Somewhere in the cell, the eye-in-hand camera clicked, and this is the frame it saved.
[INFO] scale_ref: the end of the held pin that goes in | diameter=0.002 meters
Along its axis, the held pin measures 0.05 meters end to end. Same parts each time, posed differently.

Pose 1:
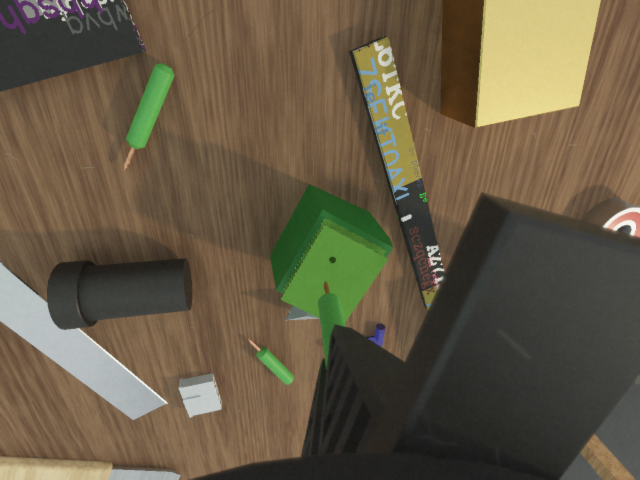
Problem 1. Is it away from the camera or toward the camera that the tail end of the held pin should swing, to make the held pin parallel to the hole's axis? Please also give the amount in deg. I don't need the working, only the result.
Toward, 3.4 degrees

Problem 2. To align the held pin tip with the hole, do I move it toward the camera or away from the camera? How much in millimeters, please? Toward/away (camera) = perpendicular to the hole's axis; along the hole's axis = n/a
Away, 1 mm

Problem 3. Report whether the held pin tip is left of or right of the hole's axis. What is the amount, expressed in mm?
Left, 3 mm

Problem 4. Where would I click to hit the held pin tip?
(325, 281)

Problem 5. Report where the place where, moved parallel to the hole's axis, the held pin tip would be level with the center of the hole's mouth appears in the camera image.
(326, 257)

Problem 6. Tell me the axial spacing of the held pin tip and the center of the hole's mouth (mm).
22 mm

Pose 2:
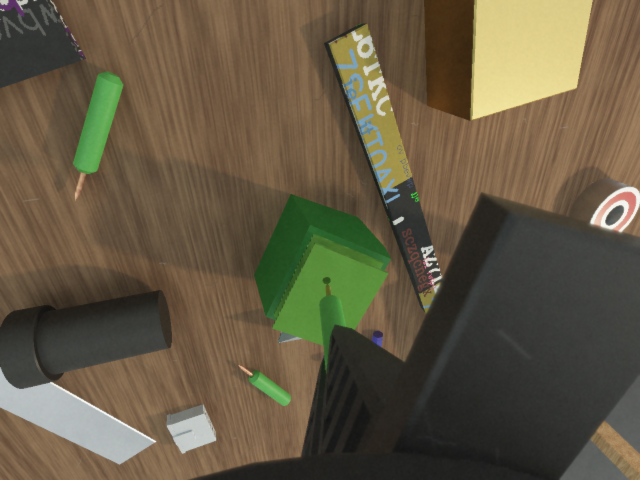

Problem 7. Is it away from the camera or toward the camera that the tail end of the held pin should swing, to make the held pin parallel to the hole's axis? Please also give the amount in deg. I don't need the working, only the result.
Toward, 0.1 degrees

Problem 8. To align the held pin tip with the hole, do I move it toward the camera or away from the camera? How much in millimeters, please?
0 mm

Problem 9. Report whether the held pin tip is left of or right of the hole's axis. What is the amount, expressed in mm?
0 mm

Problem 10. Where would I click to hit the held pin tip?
(327, 283)

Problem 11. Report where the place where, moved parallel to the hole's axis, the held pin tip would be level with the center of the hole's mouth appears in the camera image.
(326, 280)

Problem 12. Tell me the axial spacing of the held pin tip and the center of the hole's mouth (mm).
3 mm
